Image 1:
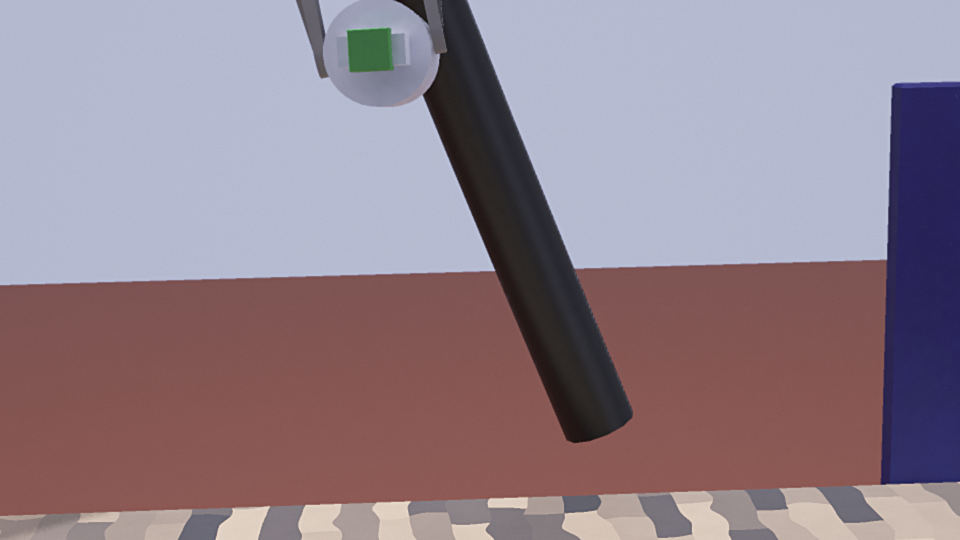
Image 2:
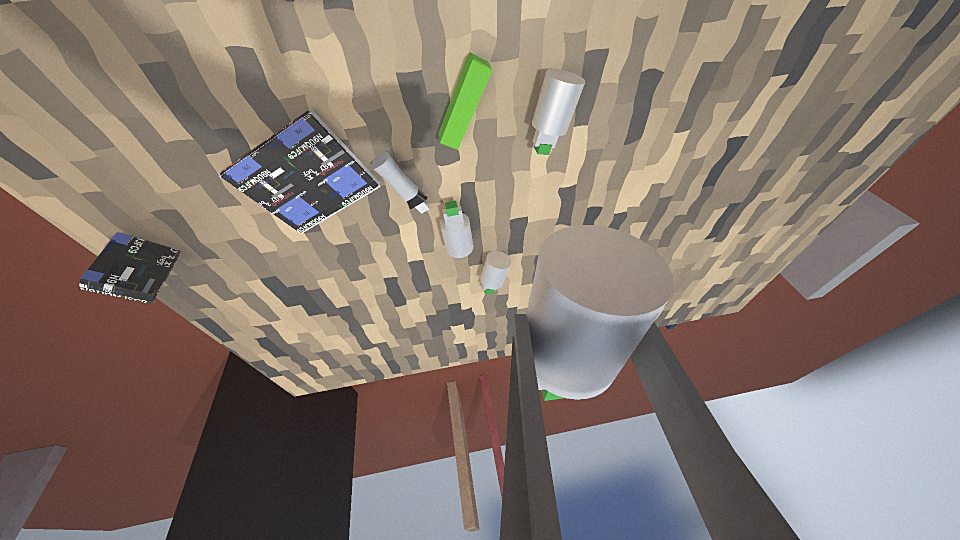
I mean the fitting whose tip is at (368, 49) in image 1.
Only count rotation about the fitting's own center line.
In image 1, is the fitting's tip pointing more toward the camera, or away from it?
Toward
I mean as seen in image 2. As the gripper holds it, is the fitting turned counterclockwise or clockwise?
Counterclockwise
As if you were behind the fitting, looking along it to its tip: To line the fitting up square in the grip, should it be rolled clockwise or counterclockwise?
Clockwise
